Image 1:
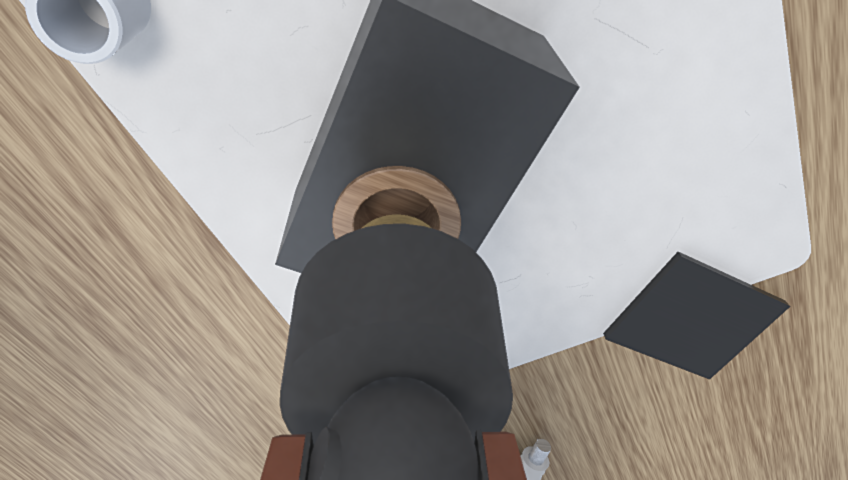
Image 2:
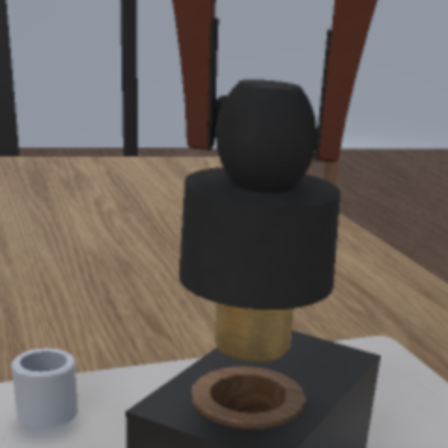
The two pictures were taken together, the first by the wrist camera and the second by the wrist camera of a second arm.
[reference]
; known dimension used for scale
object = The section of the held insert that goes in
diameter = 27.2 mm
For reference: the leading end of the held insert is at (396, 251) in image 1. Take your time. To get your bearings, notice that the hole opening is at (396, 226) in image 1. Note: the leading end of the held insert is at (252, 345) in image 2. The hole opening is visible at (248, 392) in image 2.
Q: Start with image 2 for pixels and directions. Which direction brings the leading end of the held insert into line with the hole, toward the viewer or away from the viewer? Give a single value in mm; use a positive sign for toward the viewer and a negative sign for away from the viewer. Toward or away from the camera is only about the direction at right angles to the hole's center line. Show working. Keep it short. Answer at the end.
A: Image 2: tip at (252, 345), hole at (248, 392)
Image 1: tip at (396, 251), hole at (396, 226)
Let g be the gap along the axis, d the offset away from image 2's camera, and s the offset to the right in image 2
s ≈ 0.1 mm
In image 2 it looks 17.0 mm out along the axis: 0.87 g + 0.5 d = 17.0
In image 1 it looks 7.3 mm out along the axis: 0.55 g - 0.83 d - 0.04 s = 7.3
Solving: g = 17.8 mm, d = 3.0 mm
So: 3.0
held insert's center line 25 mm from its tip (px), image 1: (396, 307)
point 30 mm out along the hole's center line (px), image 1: (397, 285)
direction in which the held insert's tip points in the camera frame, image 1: [-0.04, -0.57, 0.82]
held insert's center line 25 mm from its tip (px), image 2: (256, 280)
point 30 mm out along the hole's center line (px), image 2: (253, 317)
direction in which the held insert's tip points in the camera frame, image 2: [-0.09, 0.88, 0.47]
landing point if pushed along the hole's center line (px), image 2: (249, 388)
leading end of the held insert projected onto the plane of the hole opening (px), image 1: (396, 218)
